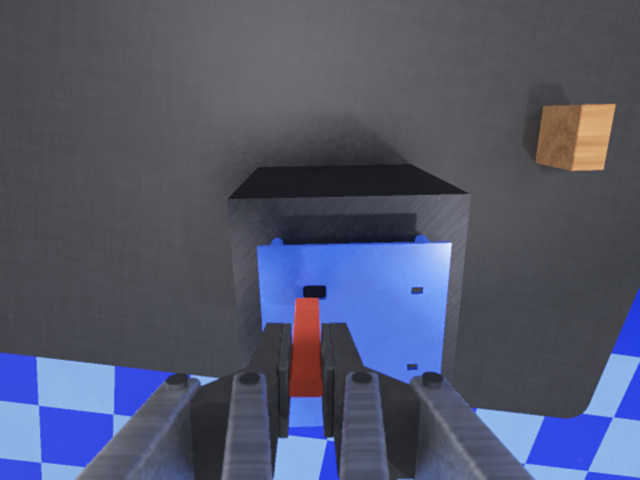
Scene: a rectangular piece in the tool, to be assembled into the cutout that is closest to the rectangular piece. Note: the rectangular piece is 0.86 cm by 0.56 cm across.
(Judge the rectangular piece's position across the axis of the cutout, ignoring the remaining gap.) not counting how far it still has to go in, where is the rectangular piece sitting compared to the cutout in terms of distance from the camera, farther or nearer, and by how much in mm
farther, 3.3 mm
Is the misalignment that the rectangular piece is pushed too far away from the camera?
Yes
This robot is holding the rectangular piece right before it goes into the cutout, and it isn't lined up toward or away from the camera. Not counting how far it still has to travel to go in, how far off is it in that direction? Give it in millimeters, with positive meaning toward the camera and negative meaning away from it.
-3.3 mm
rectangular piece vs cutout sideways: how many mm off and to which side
2.8 mm, left
